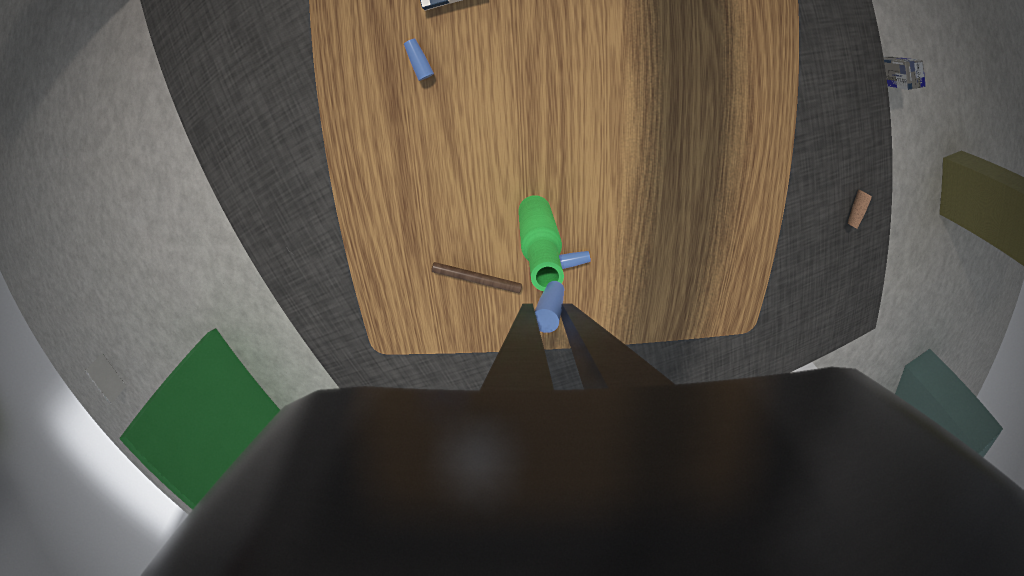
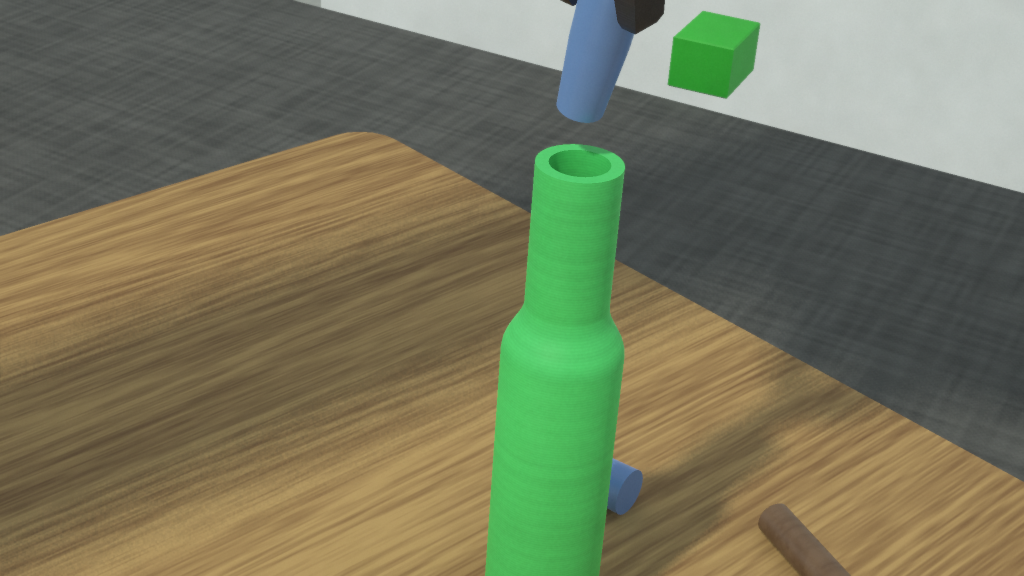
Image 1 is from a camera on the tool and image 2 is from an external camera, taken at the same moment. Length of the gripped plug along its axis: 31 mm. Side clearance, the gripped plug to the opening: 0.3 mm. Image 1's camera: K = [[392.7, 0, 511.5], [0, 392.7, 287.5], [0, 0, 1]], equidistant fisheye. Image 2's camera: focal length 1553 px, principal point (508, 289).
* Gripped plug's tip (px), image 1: (555, 289)
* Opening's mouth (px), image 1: (547, 277)
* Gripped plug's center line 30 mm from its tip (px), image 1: (545, 319)
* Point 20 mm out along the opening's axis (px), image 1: (550, 295)
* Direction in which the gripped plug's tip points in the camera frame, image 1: [0.24, -0.46, 0.86]
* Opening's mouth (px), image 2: (580, 163)
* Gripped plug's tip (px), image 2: (579, 108)
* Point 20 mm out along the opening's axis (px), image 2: (588, 67)
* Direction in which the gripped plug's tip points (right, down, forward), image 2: [-0.20, 0.73, 0.65]
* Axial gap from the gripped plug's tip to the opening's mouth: 10 mm
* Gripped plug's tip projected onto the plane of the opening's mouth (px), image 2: (575, 155)
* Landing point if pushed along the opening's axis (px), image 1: (553, 280)

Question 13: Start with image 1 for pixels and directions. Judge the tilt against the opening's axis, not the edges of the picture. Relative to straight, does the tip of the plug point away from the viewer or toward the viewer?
away

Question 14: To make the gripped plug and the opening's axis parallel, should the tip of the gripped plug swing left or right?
Left

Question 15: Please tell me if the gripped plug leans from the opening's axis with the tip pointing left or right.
Right

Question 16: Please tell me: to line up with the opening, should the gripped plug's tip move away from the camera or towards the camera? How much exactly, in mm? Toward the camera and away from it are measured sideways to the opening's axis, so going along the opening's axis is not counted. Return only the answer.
Towards, 2 mm

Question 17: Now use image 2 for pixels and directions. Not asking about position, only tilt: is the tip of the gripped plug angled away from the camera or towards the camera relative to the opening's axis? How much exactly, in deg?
Away, 10.6°

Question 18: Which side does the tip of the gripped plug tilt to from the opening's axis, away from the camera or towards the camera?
Away
